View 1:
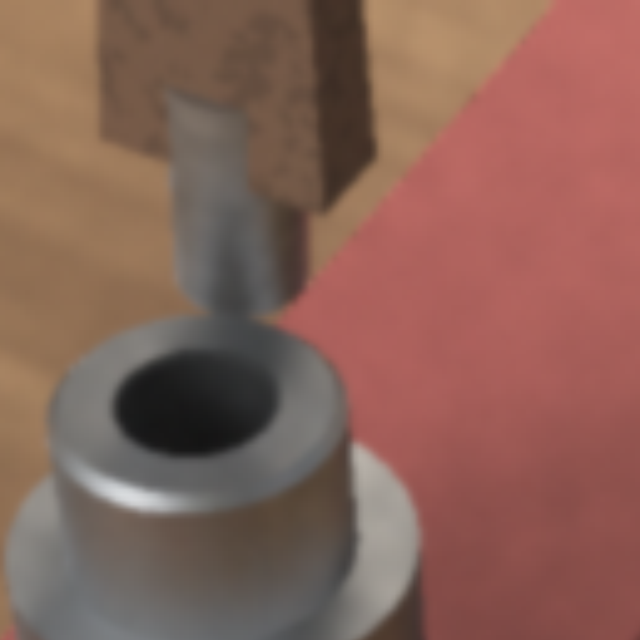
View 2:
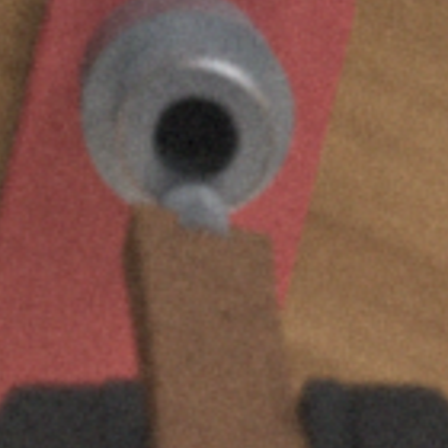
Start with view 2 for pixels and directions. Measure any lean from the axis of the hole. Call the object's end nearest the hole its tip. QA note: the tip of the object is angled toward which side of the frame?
Right
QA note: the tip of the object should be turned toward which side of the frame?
Left
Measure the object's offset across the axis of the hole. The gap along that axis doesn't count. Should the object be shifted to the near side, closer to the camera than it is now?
Yes
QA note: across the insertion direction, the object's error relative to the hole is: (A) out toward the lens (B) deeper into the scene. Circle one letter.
B
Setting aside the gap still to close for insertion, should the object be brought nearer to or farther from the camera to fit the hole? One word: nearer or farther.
nearer
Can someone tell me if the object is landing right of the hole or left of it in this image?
It's landing left of it.
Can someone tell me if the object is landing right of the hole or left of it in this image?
It's landing left of it.
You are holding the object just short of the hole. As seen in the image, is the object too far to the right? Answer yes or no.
No
